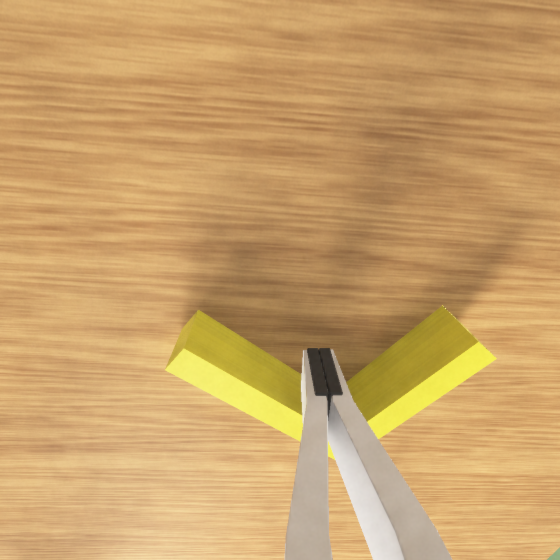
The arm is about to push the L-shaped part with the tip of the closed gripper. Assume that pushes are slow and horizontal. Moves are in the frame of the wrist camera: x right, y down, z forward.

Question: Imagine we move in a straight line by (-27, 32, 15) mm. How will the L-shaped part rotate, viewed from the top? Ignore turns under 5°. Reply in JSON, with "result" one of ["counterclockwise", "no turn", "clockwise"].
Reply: {"result": "counterclockwise"}
